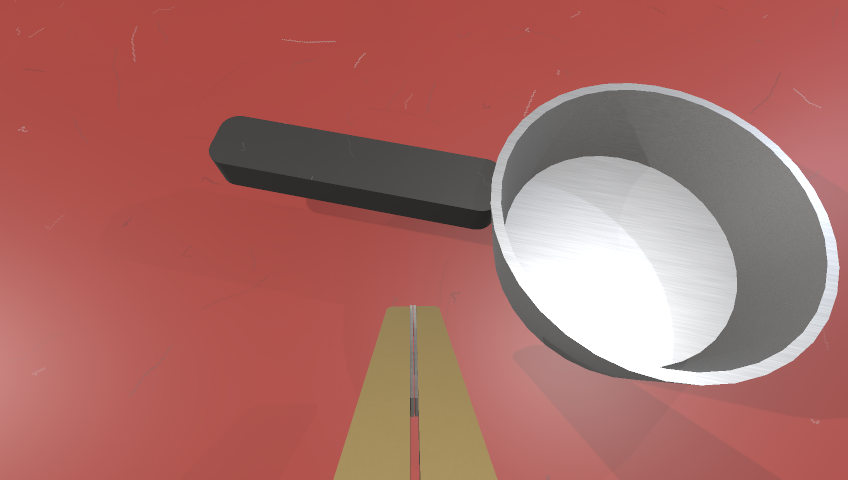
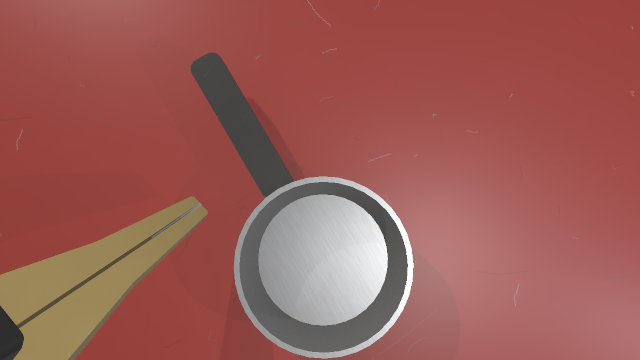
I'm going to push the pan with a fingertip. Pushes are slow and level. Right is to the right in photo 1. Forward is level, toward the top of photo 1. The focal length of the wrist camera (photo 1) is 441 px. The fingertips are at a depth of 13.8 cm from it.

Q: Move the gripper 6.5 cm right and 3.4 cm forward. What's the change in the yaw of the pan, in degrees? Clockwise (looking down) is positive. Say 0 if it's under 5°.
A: 0

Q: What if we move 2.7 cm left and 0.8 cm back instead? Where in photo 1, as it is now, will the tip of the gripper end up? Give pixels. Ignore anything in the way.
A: [324, 337]

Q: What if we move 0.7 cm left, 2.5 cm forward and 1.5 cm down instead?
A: [394, 258]
